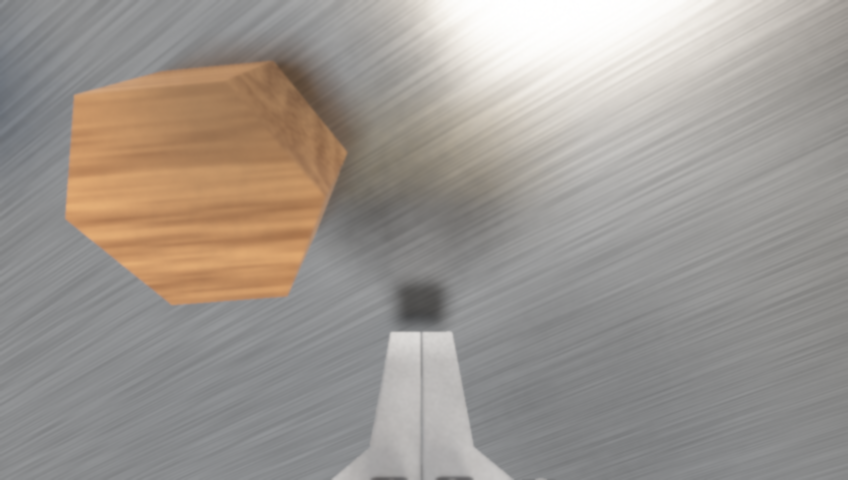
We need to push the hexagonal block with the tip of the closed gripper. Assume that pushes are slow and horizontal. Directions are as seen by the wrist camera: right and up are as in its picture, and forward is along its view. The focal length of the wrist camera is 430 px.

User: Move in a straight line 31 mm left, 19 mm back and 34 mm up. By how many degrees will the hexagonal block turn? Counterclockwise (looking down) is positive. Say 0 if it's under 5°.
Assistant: 0
